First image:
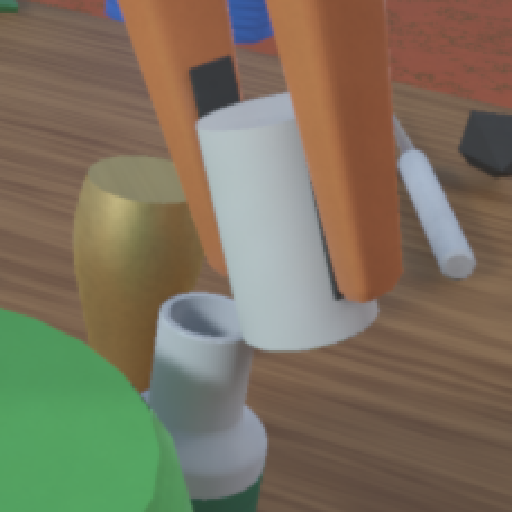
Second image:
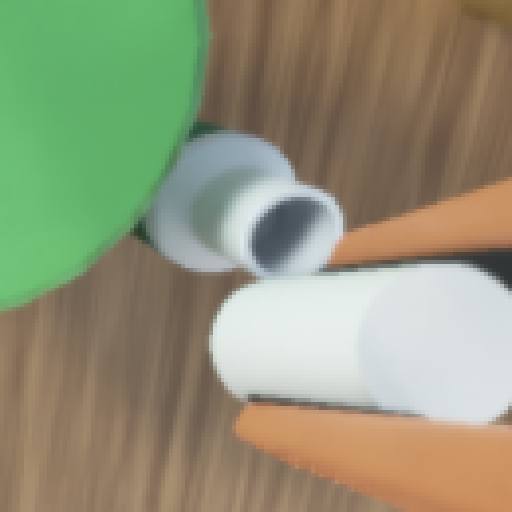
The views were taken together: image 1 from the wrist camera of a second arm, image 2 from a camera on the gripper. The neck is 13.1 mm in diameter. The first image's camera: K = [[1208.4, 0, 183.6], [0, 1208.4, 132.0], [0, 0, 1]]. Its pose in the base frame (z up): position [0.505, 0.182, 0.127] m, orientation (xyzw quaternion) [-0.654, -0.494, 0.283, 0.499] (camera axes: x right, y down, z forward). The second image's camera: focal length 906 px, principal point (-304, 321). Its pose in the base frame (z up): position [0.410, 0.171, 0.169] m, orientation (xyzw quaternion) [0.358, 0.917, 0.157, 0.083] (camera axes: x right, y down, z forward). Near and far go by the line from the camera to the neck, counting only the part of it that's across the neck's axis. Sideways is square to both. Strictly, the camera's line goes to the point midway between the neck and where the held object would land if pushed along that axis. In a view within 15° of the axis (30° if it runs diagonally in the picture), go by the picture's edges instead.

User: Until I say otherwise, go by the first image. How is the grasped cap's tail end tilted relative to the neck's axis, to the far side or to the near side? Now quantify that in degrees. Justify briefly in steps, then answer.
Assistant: If it were straight, the grasped cap would be seen about 62° from end-on
It's seen about 68° from end-on
Its tail end leans 68 - 62 = 6° to the far side, so its leading end points to the near side
=> Far side, 6°
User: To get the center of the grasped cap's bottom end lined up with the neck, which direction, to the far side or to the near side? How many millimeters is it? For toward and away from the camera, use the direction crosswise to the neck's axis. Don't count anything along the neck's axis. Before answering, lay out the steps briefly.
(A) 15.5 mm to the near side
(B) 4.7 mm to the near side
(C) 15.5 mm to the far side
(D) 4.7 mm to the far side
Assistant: The first image: leading end at (309, 323), neck at (208, 315)
The second image: leading end at (276, 344), neck at (292, 236)
Let g be the gap along the axis, d the offset away from the first image's camera, and s the offset to the right in the first image
s ≈ 13.1 mm
In the first image it looks 1.0 mm out along the axis: 0.88 g + 0.48 d - 0.02 s = 1.0
In the second image it looks 13.3 mm across the axis (down is positive): -0.6 d + 0.8 s = 13.3
Solving: g = 4.0 mm, d = -4.7 mm
=> D
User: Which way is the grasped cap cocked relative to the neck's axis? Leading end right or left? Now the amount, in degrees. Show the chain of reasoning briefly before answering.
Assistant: Leading end at (309, 323)
20 mm back along its center line: (279, 174)
If it were straight, that would be at (335, 179)
The difference has a component of 56.4 px left
At about 8.17 px/mm, that's 56.4 / 8.17 = 6.9 mm
Its tail end leans asin(6.9 / 20) = 20° that way, so its leading end points right
=> Right, 20°
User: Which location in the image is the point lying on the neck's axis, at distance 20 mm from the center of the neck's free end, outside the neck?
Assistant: (229, 178)
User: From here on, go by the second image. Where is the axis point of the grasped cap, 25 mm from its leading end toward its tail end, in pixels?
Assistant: (419, 347)
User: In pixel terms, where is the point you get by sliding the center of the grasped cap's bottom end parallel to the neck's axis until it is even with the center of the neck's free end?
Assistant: (260, 333)
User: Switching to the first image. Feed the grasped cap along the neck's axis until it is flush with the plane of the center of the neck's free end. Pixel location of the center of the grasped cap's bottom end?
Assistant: (304, 350)
